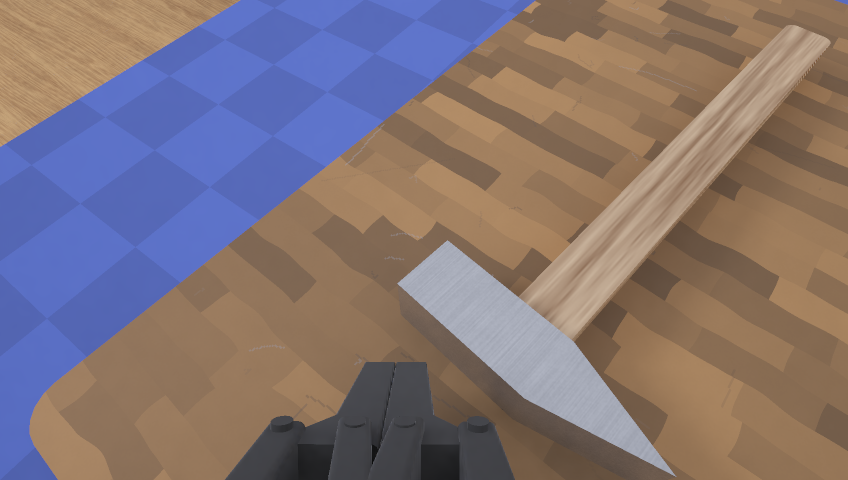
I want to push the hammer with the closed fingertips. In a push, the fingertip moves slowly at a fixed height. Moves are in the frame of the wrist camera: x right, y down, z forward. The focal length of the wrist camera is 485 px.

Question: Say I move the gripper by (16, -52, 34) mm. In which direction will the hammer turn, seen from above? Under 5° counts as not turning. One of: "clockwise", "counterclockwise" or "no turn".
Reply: clockwise

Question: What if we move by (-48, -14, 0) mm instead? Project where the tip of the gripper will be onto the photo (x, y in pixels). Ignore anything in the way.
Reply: (238, 347)

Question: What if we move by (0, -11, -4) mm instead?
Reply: (395, 357)
